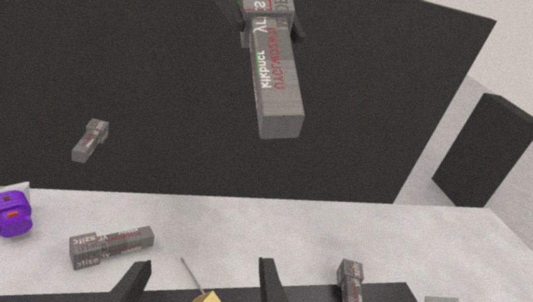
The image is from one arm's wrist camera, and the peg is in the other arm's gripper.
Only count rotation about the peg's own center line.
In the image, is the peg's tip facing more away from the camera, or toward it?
Toward
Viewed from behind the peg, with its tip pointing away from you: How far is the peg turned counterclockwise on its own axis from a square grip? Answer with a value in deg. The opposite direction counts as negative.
-16
